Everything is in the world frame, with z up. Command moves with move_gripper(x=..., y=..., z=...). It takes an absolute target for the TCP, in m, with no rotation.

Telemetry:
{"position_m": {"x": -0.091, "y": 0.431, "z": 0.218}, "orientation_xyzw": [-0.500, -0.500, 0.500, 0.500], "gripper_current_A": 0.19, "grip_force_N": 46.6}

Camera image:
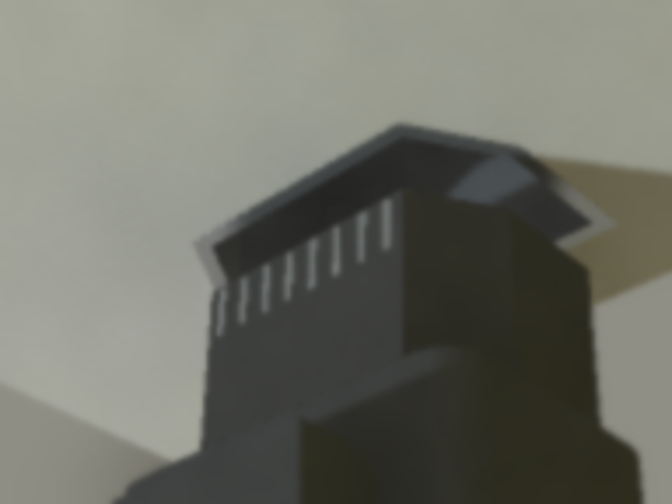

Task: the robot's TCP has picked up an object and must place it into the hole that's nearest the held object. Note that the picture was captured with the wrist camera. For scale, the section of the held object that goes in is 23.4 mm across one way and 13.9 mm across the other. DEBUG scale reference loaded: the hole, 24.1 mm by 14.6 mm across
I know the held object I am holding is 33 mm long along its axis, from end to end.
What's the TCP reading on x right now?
-0.091
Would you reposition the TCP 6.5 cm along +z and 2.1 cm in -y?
move_gripper(x=-0.091, y=0.410, z=0.283)
